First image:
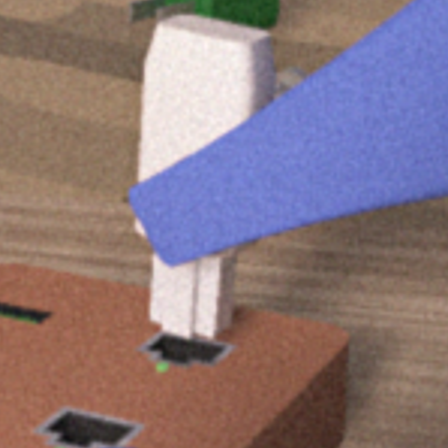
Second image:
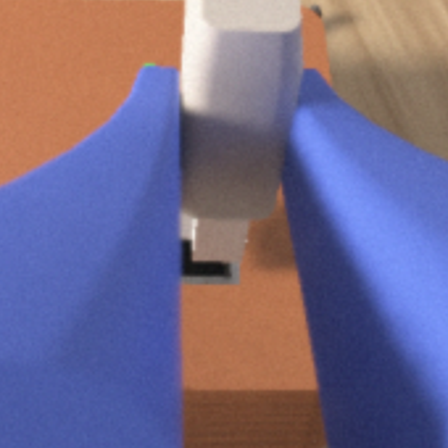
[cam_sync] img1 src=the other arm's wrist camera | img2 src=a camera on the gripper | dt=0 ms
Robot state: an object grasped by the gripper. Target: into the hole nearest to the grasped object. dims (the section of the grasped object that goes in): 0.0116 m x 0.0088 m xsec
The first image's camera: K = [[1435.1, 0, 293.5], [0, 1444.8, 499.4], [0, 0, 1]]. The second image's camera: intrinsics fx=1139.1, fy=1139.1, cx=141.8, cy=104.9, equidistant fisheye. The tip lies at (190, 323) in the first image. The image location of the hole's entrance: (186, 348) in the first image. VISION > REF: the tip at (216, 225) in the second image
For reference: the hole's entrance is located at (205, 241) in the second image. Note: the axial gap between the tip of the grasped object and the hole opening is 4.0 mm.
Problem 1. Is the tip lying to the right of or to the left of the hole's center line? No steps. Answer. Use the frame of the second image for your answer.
right
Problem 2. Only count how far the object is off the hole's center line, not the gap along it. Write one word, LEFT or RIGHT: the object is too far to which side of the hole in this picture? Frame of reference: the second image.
RIGHT
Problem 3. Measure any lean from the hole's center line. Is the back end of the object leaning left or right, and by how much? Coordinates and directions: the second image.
Right, 2°
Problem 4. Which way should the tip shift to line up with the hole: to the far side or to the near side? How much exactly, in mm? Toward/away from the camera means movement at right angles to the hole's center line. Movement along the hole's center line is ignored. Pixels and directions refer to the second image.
0.0 mm
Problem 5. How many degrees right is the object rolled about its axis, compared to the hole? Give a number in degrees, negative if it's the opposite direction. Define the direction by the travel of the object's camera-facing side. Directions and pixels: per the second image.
0
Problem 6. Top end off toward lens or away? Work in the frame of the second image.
toward
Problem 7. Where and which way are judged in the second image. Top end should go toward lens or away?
away
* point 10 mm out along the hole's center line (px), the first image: (185, 291)
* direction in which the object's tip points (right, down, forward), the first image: [-0.11, 0.85, 0.52]
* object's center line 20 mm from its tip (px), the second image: (228, 136)
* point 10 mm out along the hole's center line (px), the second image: (208, 196)
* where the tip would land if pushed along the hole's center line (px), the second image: (215, 242)
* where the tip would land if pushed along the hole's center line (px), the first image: (190, 345)
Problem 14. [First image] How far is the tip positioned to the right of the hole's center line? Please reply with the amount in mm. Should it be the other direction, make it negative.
0.7
